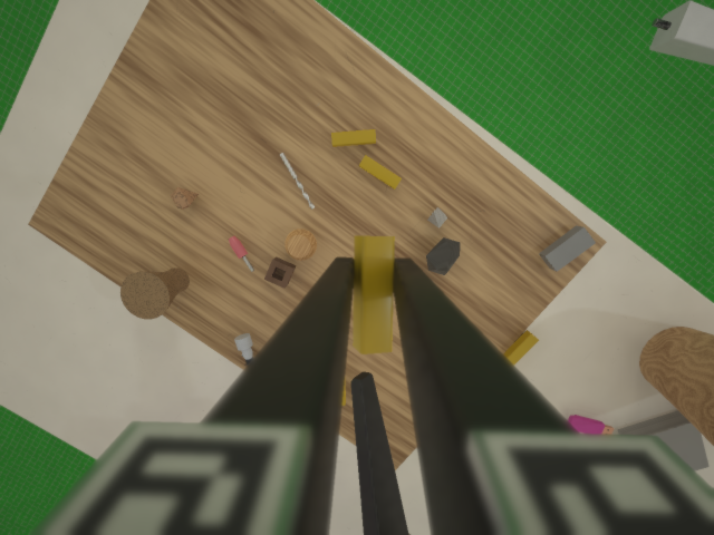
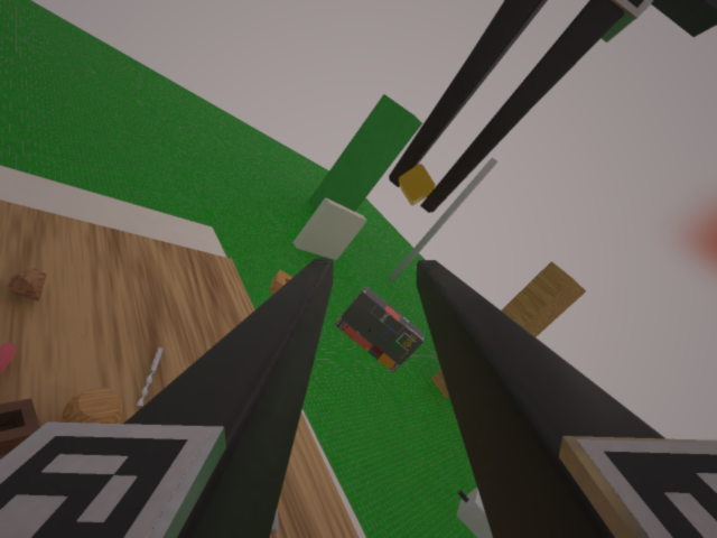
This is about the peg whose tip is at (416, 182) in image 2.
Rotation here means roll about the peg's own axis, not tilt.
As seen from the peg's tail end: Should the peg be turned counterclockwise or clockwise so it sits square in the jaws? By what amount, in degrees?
Clockwise, 18 deg
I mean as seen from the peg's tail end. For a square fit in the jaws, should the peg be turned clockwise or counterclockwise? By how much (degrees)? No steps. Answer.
Clockwise, 18 deg
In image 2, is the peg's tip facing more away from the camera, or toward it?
Toward
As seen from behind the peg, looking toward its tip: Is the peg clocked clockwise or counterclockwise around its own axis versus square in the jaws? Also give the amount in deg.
Counterclockwise, 18 deg
